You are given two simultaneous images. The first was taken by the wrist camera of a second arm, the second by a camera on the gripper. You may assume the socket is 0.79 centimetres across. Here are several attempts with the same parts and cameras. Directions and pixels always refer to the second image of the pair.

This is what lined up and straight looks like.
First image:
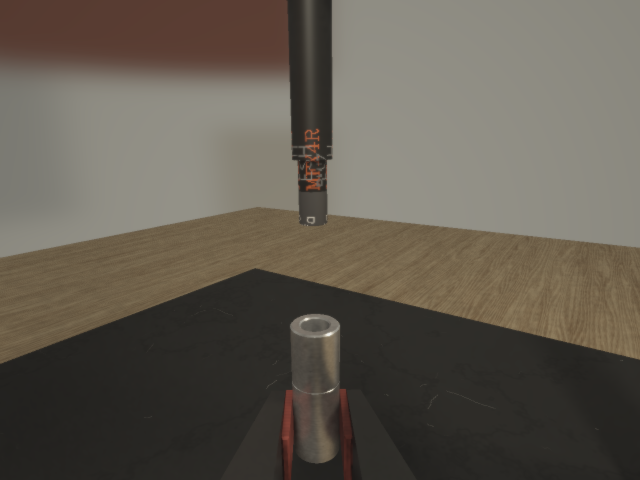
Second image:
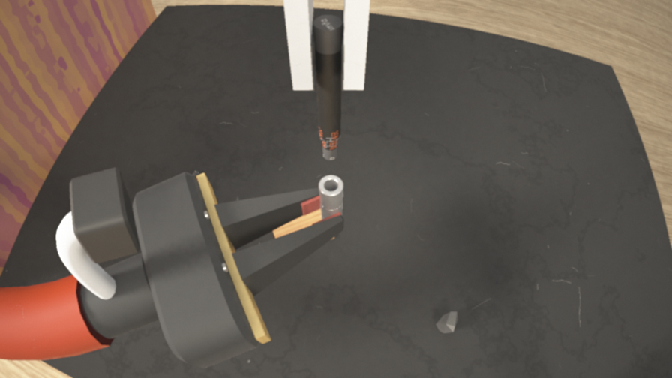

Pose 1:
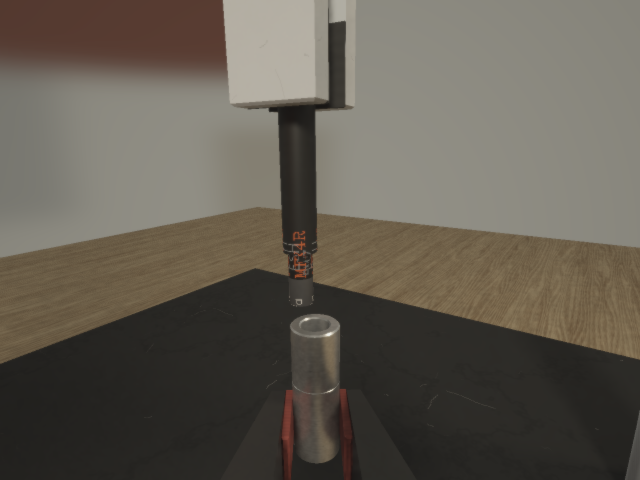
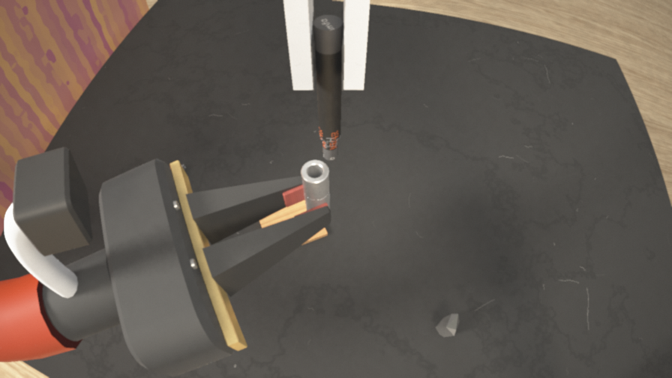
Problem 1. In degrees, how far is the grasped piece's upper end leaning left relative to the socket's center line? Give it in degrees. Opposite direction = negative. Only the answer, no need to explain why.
0.0
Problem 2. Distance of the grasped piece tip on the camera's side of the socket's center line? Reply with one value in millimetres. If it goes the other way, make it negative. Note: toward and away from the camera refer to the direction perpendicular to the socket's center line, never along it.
-7
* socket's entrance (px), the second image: (314, 170)
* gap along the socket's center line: 2 mm

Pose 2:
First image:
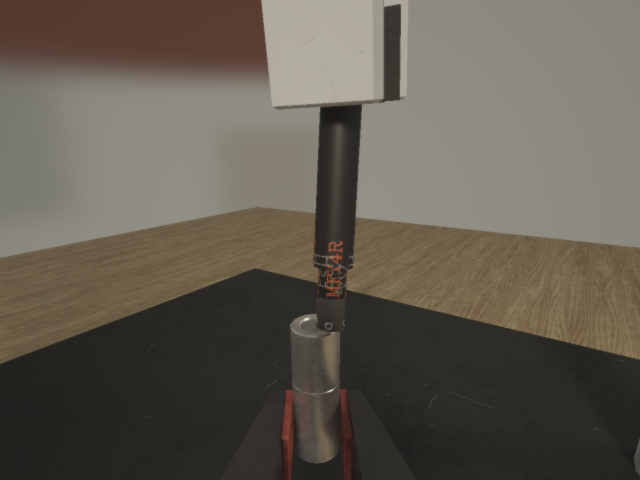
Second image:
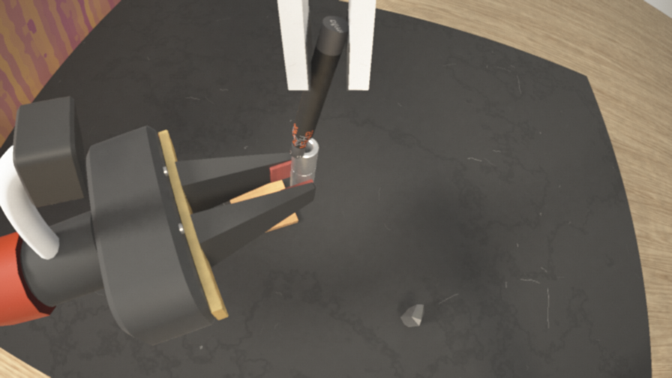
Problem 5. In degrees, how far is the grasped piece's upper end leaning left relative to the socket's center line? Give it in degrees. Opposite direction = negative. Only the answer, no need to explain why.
-7.5
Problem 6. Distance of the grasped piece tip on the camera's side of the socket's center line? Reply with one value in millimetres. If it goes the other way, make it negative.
6
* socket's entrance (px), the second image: (305, 146)
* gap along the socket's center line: 2 mm

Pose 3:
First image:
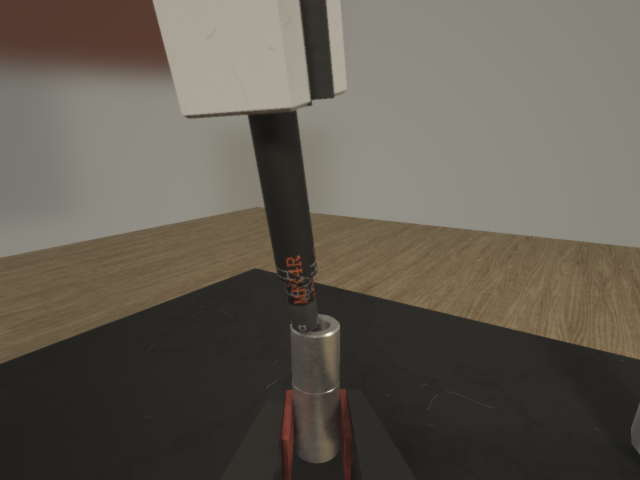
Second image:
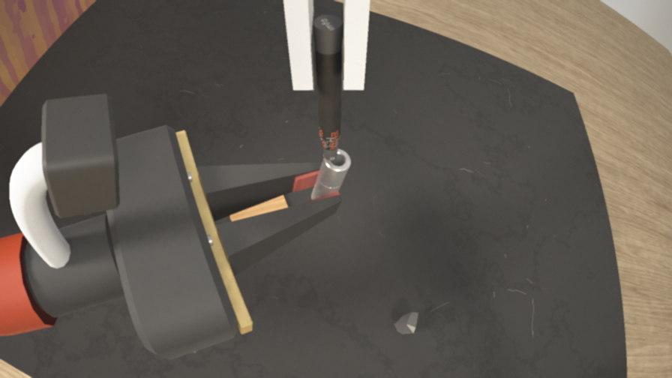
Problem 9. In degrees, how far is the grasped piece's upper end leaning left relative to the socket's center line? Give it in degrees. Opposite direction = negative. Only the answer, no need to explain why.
12.2
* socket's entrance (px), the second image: (337, 159)
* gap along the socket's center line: 2 mm

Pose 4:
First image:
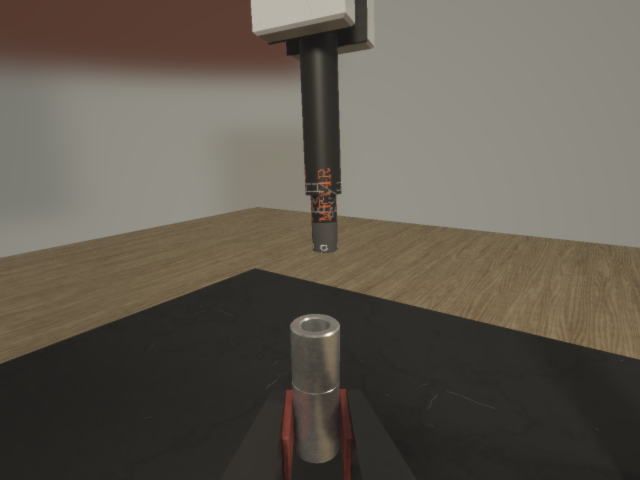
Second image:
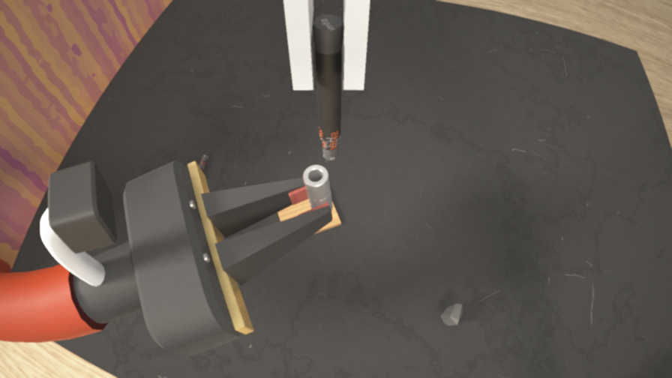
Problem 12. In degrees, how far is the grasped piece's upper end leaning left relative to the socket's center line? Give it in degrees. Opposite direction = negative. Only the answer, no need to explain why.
-3.7
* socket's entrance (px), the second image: (315, 175)
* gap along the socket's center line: 18 mm

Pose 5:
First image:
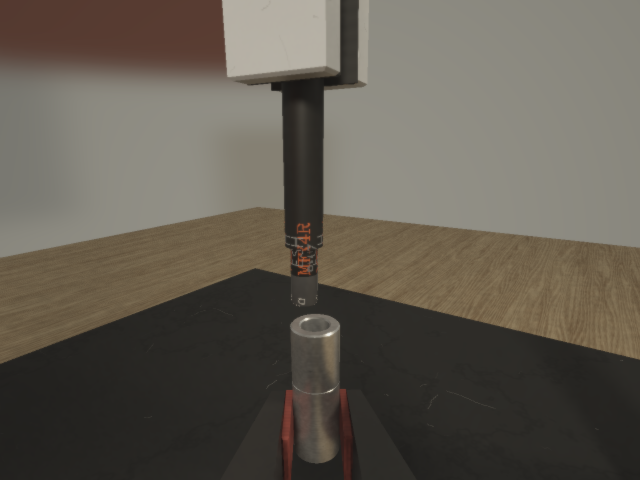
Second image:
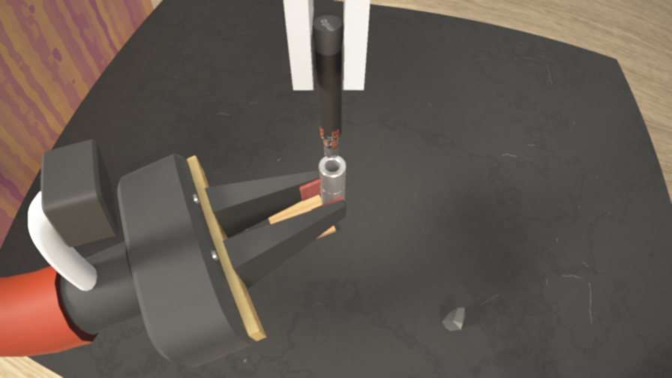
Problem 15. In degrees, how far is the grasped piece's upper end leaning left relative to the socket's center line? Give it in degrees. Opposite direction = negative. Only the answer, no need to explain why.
0.5
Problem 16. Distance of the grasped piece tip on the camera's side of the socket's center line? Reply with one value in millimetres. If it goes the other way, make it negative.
-3
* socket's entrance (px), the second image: (332, 165)
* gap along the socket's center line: 6 mm
